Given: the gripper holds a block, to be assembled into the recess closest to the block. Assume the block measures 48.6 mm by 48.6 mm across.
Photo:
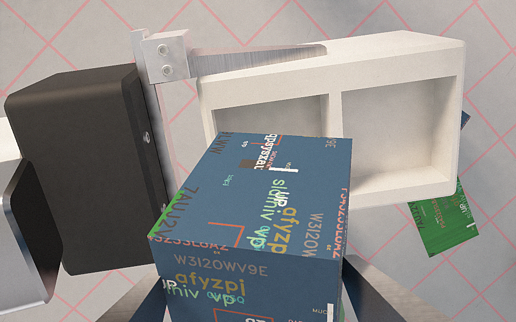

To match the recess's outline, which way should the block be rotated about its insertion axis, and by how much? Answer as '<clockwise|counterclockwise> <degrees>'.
counterclockwise 4
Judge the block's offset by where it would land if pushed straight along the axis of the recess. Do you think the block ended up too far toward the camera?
No
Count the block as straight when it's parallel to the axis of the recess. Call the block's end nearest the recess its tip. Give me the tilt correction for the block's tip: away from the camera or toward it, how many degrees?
Away from the camera, 4°
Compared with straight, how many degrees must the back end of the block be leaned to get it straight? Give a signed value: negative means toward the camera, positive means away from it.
-4°
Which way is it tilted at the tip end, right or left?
right
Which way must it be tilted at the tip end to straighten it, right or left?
left
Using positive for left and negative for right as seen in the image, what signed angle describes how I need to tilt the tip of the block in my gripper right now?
21°
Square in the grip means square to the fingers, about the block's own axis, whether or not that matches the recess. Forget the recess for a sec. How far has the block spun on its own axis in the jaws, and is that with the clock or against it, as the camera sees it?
2 degrees against the clock
